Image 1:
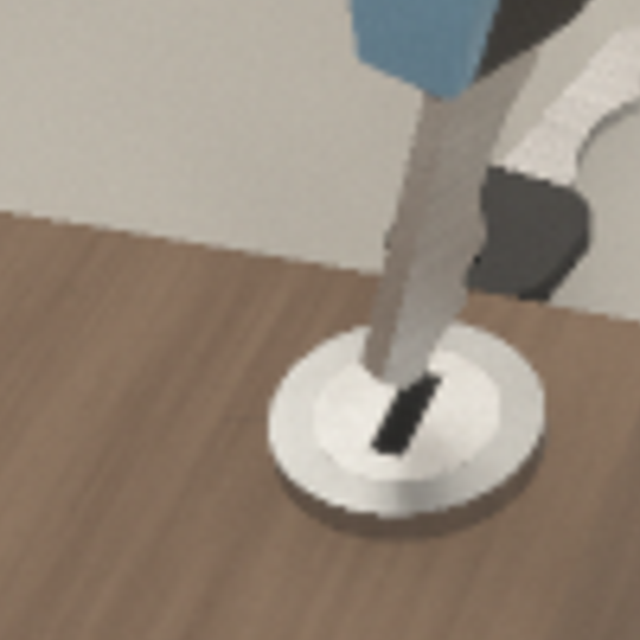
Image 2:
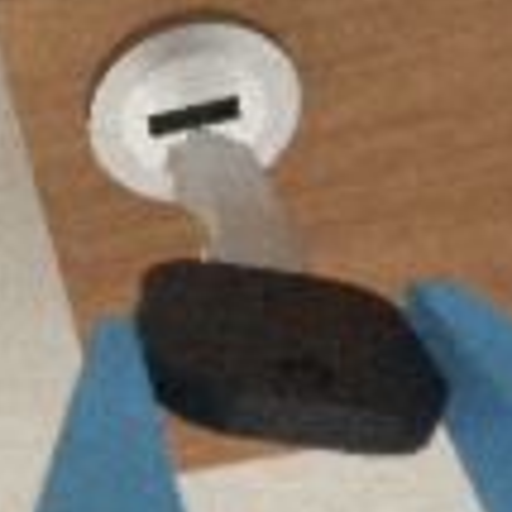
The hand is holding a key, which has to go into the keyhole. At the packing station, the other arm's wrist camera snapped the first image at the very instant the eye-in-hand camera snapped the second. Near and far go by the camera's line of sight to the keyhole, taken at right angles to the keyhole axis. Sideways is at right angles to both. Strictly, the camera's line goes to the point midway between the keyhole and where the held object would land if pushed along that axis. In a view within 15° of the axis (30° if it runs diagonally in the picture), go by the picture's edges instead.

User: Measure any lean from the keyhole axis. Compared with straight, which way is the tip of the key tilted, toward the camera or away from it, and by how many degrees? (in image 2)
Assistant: Away from the camera, 15°
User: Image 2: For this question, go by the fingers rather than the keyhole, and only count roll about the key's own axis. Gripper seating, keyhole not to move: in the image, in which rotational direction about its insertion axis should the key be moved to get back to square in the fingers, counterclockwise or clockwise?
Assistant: Counterclockwise
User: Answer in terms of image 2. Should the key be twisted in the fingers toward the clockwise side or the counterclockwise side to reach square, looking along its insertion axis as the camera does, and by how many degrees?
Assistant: the counterclockwise side, 16 degrees
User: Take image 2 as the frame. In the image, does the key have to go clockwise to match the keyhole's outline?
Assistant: No.
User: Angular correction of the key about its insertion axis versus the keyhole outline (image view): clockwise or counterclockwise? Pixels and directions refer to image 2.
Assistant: counterclockwise
